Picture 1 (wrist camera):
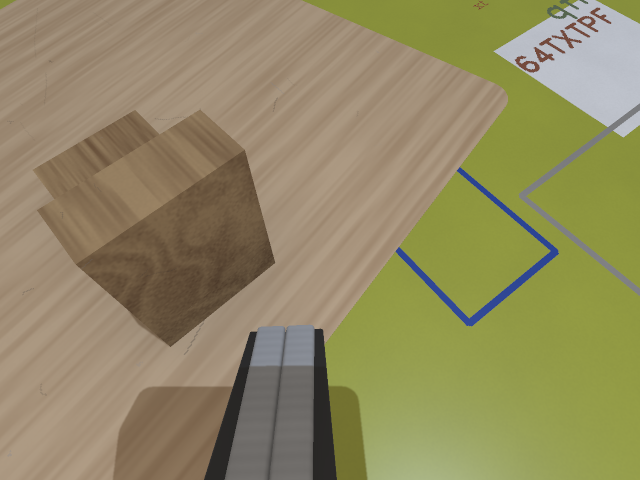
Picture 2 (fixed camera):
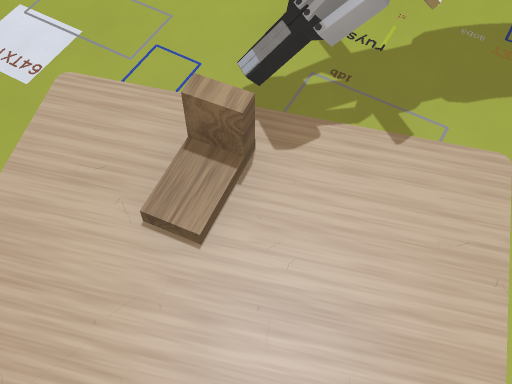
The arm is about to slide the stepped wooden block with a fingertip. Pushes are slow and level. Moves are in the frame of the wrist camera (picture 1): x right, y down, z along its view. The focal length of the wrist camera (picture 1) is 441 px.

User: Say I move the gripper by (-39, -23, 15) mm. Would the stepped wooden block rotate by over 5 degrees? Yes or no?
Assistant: Yes

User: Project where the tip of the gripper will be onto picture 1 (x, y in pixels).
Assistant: (148, 258)

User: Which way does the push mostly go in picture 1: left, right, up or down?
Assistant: left

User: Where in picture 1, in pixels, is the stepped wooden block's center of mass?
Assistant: (160, 220)

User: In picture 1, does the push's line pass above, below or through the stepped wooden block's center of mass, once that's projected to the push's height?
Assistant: Below it
